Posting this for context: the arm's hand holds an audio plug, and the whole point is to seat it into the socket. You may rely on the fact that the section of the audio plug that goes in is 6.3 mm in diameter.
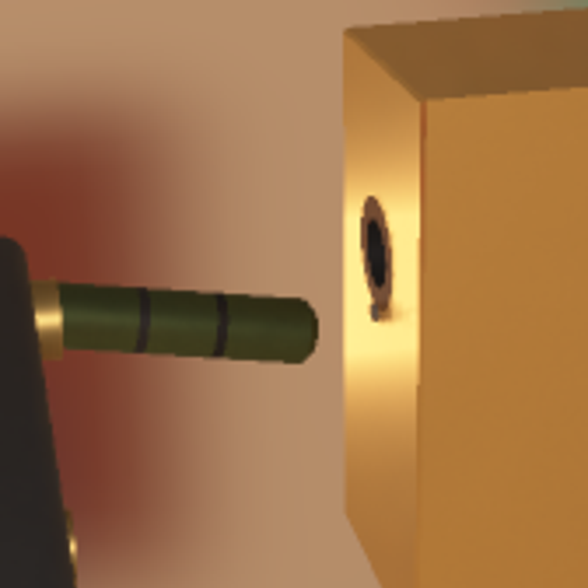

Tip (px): [311, 331]
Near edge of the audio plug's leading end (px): [318, 332]
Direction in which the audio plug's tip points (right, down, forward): [0.99, 0.07, 0.08]
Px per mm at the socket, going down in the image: 10.2
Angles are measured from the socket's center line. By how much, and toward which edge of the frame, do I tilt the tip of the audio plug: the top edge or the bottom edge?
8° toward the top edge
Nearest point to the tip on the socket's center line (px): [301, 259]
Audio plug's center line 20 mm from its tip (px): [107, 318]
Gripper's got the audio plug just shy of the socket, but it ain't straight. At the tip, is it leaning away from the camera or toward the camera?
Away
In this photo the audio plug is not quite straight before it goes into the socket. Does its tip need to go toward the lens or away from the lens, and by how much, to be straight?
Toward the lens, 5°
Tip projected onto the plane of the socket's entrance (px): [387, 325]
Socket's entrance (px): [376, 253]
